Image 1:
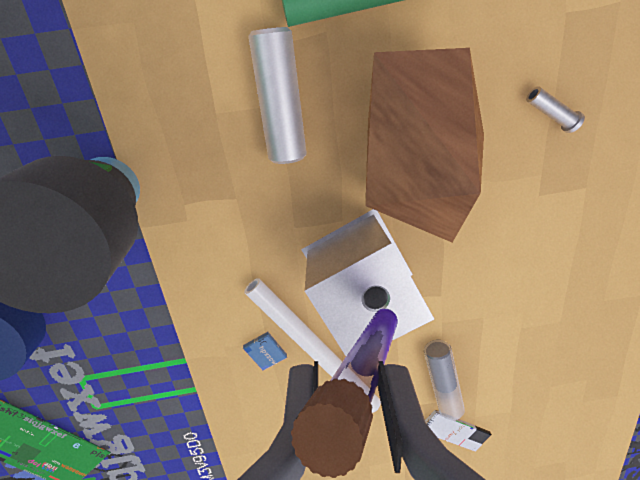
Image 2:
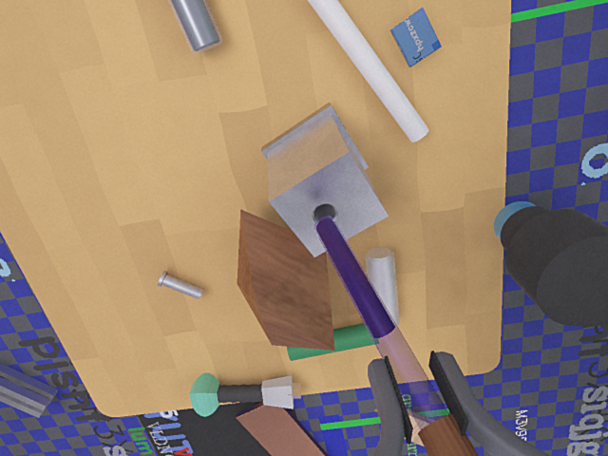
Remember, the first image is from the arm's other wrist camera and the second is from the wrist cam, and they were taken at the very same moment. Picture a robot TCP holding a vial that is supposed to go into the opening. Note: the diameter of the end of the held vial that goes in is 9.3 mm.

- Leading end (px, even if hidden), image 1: (385, 320)
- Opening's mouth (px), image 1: (375, 298)
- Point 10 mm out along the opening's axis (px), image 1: (379, 309)
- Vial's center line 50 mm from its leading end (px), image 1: (366, 359)
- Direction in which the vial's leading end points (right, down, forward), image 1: [0.26, -0.01, 0.97]
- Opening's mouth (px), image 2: (325, 214)
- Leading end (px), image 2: (323, 223)
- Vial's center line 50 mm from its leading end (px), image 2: (382, 328)
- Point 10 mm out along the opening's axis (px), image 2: (328, 227)
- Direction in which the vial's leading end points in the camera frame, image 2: [-0.36, -0.70, 0.62]
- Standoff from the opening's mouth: 11.9 mm
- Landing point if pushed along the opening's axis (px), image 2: (320, 208)
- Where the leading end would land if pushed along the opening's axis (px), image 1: (380, 306)

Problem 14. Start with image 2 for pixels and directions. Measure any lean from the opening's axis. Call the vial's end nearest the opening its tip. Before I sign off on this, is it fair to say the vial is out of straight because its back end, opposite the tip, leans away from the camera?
Yes

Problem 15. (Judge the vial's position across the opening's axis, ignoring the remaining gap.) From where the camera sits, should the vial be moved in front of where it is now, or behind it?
behind

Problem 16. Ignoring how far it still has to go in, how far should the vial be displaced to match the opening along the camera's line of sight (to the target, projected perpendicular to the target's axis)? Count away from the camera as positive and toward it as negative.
+3.7 mm

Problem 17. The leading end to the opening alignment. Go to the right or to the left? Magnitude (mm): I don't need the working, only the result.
Right, 1.5 mm

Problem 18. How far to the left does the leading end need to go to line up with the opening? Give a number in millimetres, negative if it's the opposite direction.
-1.5

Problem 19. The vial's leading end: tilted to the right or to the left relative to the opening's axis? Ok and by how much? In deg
Left, 12°
